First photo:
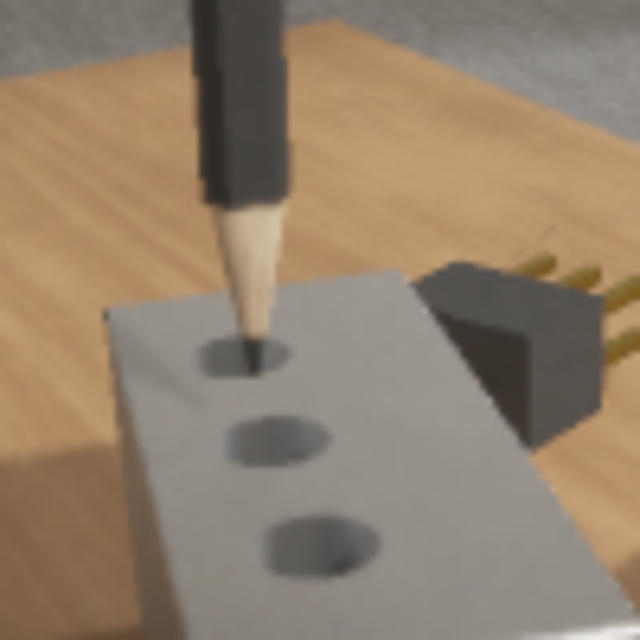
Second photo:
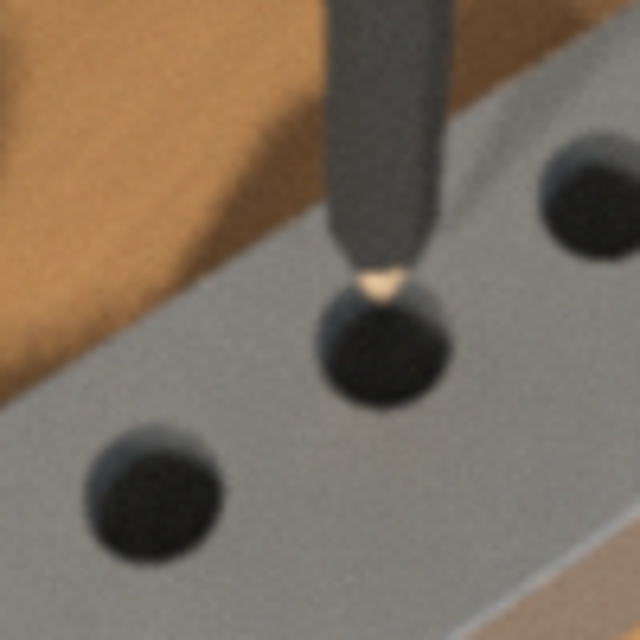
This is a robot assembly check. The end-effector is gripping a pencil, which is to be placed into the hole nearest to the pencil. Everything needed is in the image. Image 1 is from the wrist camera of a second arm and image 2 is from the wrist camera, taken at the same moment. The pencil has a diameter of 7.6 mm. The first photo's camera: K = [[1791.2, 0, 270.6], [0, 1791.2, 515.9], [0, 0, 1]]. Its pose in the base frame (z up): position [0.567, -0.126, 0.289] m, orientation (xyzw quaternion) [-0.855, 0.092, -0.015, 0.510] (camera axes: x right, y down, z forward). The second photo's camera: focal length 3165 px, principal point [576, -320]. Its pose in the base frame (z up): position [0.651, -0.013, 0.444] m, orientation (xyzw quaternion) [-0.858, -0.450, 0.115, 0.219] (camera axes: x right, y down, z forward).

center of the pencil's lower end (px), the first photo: [255, 374]
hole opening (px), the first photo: [273, 441]
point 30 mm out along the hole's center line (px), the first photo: [248, 106]
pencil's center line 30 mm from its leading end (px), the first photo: [237, 22]
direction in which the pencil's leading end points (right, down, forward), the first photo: [0.04, 0.90, 0.43]
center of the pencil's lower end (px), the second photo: [380, 298]
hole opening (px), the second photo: [384, 342]
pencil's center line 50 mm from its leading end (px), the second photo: [388, 29]
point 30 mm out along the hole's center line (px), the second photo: [359, 204]
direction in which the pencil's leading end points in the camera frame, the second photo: [-0.06, 0.48, 0.87]
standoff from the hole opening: 6.3 mm
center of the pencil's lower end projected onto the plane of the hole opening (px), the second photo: [385, 325]
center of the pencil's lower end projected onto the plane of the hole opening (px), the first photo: [260, 439]
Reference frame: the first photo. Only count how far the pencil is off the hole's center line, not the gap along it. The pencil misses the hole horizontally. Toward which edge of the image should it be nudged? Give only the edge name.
right
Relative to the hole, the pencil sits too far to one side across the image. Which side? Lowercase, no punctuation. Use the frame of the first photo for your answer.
left
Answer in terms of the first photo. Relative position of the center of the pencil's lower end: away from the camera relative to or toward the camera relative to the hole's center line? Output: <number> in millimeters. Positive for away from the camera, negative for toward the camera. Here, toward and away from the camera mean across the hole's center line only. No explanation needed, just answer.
0.6
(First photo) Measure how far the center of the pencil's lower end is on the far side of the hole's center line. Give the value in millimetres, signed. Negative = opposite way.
0.6
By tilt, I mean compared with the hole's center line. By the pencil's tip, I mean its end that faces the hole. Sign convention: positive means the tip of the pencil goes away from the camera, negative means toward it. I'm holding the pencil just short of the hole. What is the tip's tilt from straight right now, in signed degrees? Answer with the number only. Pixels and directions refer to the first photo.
-3
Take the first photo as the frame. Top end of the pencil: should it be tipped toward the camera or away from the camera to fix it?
toward
